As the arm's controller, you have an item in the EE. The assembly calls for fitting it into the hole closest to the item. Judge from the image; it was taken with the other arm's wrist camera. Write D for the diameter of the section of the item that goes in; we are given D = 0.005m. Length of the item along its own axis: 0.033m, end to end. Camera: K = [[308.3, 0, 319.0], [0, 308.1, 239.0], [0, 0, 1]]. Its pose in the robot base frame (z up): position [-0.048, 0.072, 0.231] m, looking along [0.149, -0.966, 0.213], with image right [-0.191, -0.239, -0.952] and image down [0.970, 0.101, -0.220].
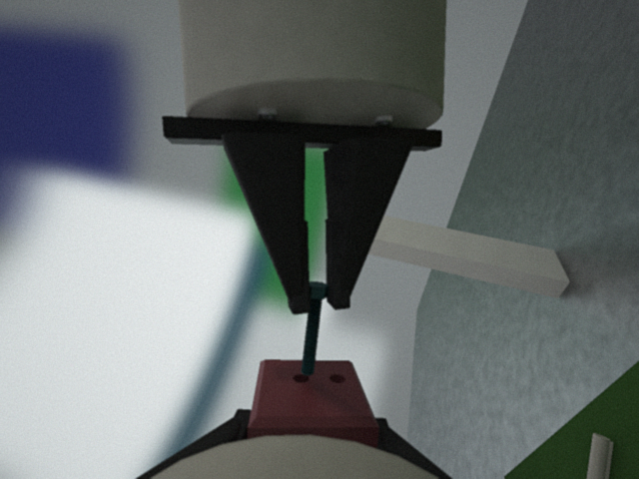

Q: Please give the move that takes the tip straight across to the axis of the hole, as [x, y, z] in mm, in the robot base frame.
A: [0.3, 0.2, 2.1]
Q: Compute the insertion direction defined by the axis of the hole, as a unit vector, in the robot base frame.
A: [0.99, 0.02, -0.14]
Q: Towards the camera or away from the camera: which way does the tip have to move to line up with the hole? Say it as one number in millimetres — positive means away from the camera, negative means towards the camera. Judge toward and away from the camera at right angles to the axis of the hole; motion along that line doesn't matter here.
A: 0.4
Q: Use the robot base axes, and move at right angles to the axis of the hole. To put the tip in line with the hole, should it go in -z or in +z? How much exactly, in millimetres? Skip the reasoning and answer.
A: 2.1 mm +z
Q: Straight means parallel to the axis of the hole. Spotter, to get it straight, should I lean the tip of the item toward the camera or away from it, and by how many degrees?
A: Toward the camera, 3°
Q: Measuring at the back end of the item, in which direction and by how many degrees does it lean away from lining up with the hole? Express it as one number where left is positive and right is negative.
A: -3°
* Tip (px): [307, 372]
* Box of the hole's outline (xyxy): [293, 374, 309, 382]
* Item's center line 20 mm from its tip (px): [313, 320]
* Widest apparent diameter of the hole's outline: 16 px
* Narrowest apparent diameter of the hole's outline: 9 px
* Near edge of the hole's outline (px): [300, 382]
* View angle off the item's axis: 58 degrees
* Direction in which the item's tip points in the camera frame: [-0.11, 0.98, 0.14]
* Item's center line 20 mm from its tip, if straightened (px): [310, 319]
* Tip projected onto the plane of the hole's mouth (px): [307, 379]
